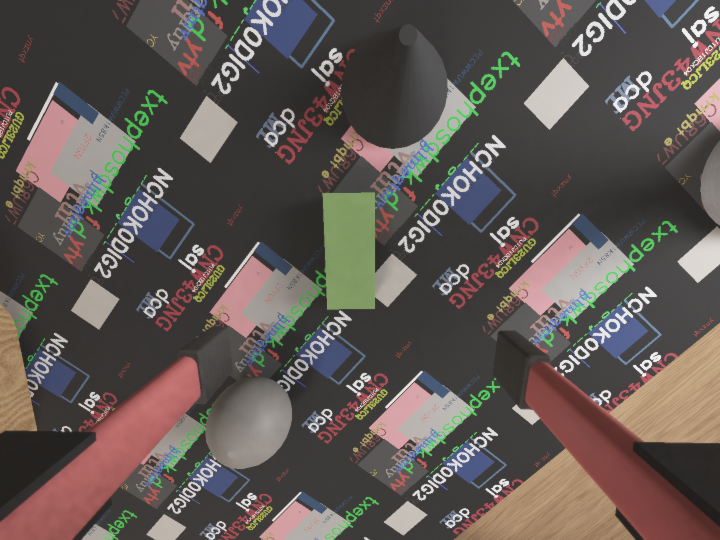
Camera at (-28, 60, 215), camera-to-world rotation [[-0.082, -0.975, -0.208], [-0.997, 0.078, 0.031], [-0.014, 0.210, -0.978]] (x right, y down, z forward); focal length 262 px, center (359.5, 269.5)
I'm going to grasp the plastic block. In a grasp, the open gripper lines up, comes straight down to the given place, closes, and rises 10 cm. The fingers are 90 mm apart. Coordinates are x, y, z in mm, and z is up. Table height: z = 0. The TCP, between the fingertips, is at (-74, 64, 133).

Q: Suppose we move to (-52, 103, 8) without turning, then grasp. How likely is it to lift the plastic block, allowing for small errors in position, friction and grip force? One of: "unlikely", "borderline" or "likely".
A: unlikely

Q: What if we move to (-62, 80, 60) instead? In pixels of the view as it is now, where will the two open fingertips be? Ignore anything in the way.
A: (260, 273) and (408, 274)

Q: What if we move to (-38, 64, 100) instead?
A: (253, 236) and (459, 238)

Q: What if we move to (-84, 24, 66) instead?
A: (354, 303) and (506, 305)

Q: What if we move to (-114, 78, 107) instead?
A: (245, 400) and (434, 403)

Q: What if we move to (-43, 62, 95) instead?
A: (263, 246) and (459, 248)

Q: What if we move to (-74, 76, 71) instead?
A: (264, 296) and (420, 298)

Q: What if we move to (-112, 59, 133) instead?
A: (262, 440) and (504, 444)

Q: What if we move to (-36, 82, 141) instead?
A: (131, 245) and (445, 248)
